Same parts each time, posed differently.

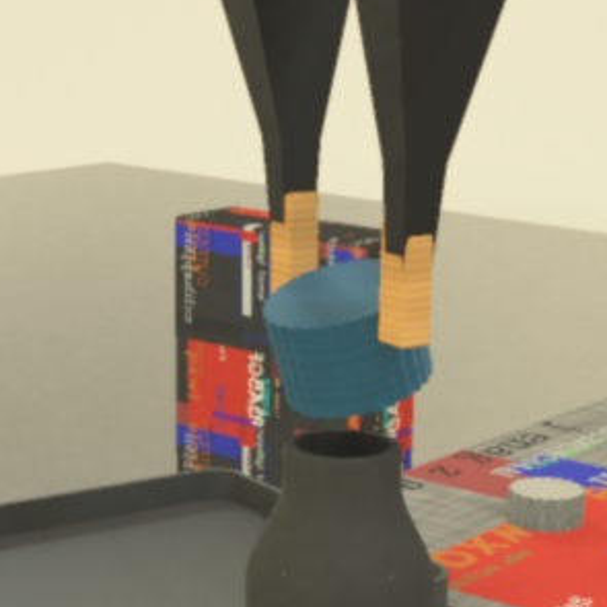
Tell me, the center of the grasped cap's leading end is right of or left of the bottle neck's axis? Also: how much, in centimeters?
Right, 0.39 cm

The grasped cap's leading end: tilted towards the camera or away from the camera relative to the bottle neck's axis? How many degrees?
Away, 12.4°

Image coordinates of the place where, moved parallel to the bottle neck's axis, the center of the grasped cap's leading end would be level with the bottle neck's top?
(357, 445)

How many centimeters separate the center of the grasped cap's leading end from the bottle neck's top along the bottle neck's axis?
1.68 cm

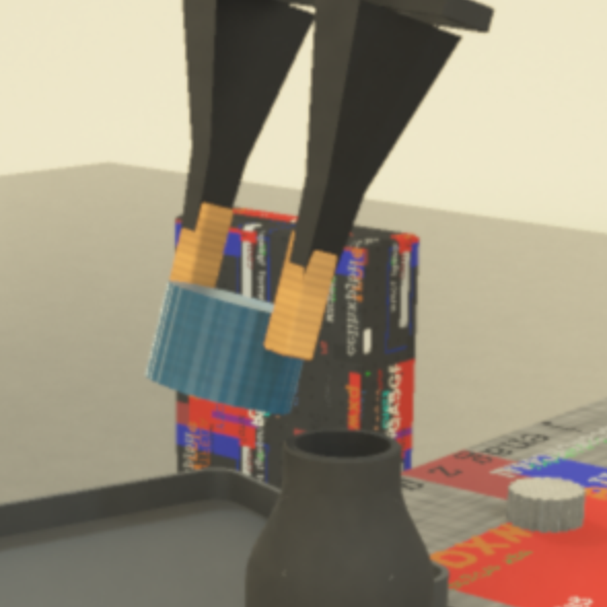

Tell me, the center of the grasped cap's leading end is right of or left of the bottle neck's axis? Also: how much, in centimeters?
Left, 3.22 cm

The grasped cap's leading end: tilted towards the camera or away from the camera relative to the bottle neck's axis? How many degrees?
Towards, 8.1°

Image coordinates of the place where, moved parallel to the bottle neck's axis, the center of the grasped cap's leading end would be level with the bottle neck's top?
(217, 433)

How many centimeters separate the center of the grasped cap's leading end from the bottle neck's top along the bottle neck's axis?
1.07 cm

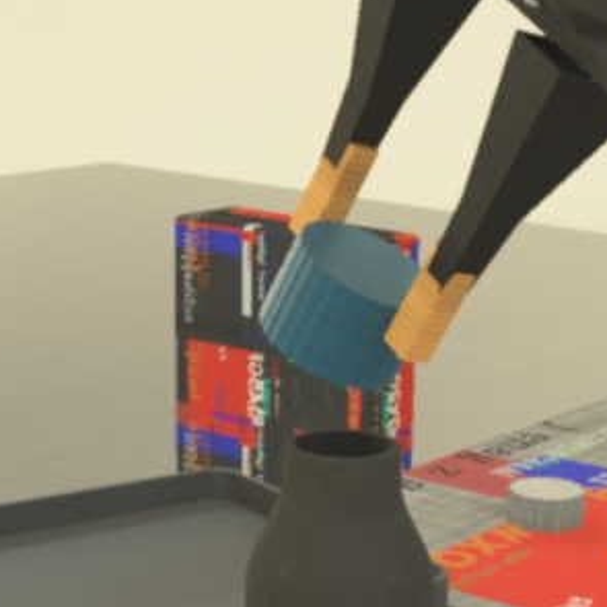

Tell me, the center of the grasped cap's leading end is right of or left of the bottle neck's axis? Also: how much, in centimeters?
Left, 0.43 cm

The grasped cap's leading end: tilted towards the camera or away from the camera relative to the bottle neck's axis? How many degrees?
Away, 14.8°

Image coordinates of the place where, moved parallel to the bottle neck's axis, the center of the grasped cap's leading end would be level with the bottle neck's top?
(326, 437)

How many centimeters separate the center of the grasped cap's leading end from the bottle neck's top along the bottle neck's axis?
2.44 cm

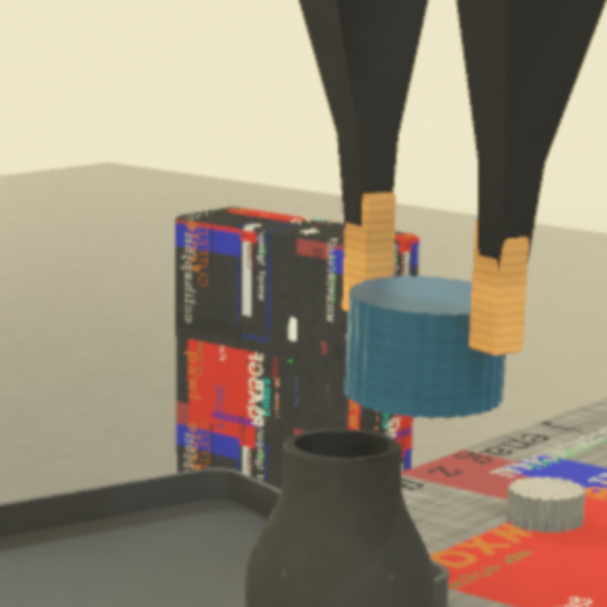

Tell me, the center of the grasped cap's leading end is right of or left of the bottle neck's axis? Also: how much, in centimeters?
Right, 1.97 cm

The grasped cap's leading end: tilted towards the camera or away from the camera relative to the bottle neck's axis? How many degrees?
Away, 2.0°

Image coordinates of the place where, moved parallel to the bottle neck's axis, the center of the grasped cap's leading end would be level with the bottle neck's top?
(420, 471)

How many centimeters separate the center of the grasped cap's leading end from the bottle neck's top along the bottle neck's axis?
1.94 cm

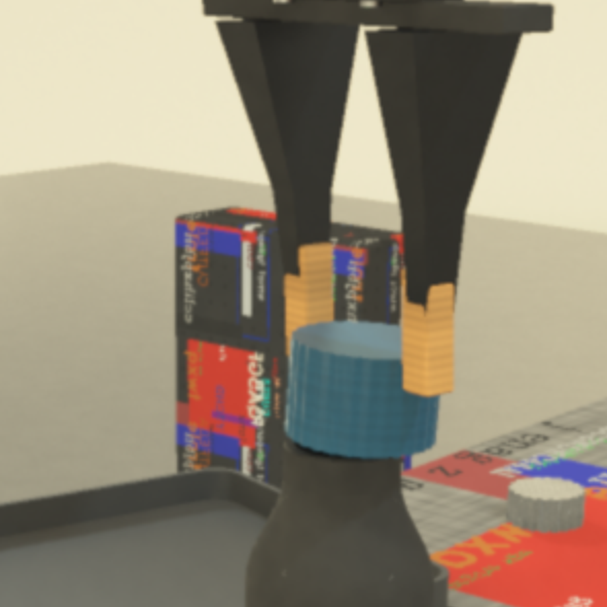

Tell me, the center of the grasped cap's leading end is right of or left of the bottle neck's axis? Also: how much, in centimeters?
Right, 0.45 cm

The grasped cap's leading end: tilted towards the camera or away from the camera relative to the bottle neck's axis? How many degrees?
Away, 0.9°

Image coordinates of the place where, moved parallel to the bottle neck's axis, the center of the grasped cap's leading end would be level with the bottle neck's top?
(360, 451)

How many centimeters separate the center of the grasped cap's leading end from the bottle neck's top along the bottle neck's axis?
0.42 cm

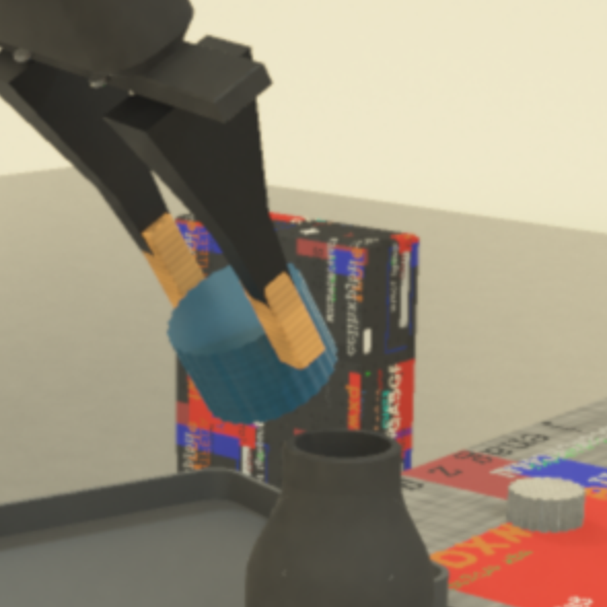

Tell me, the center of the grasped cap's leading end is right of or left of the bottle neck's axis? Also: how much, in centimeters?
Left, 1.91 cm

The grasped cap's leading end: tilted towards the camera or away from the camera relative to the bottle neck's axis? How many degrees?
Away, 24.4°

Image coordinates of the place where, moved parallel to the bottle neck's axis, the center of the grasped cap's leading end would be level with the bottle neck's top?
(270, 413)

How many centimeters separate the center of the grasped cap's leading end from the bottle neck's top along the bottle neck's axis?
1.05 cm

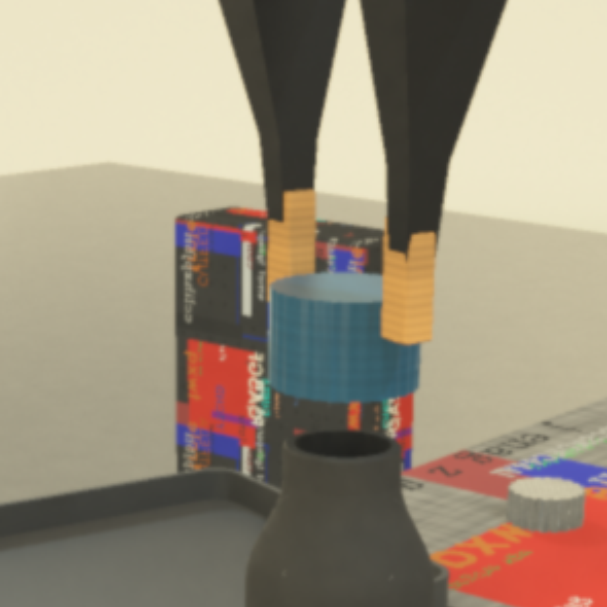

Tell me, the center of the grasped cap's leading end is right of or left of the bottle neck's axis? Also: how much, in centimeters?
0.00 cm

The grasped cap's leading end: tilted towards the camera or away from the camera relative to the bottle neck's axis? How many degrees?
0.0°

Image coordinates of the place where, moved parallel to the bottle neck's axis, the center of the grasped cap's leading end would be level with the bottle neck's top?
(342, 443)

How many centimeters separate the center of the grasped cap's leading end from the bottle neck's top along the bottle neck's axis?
1.58 cm

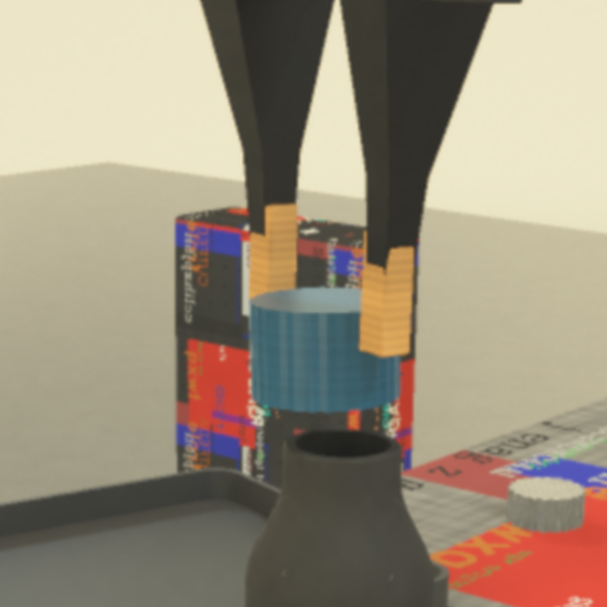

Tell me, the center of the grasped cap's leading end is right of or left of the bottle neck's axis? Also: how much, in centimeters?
Left, 0.47 cm

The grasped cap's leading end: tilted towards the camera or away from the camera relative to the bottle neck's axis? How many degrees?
Towards, 1.8°

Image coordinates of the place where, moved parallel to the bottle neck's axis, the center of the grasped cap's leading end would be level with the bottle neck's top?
(324, 437)

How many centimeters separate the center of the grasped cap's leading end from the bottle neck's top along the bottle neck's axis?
1.11 cm
